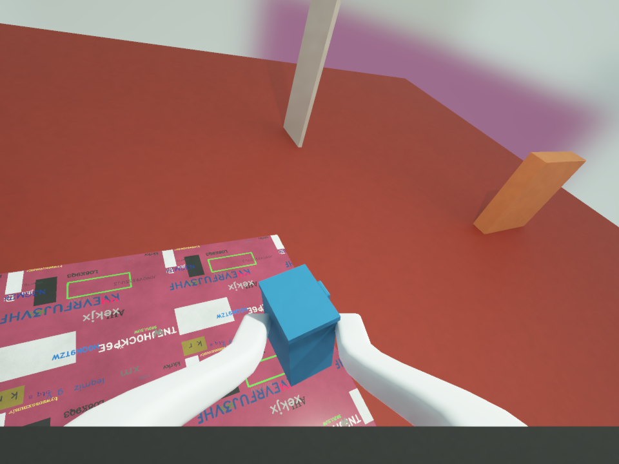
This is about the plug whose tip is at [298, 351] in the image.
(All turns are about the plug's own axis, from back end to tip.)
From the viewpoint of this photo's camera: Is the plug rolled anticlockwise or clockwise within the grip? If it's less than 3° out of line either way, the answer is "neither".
Anticlockwise
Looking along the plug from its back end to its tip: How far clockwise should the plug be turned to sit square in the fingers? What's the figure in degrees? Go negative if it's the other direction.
+28
